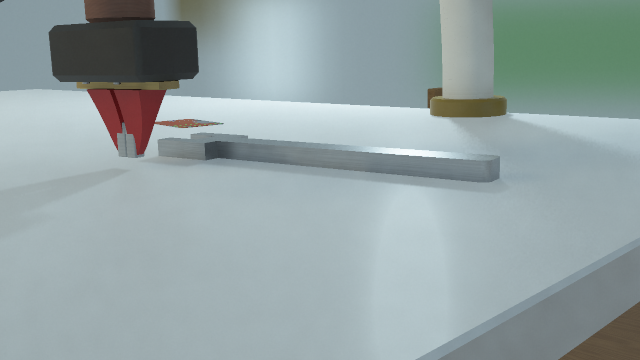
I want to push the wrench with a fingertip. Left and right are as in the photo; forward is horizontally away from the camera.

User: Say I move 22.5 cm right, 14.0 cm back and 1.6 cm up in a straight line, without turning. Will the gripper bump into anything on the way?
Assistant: No.
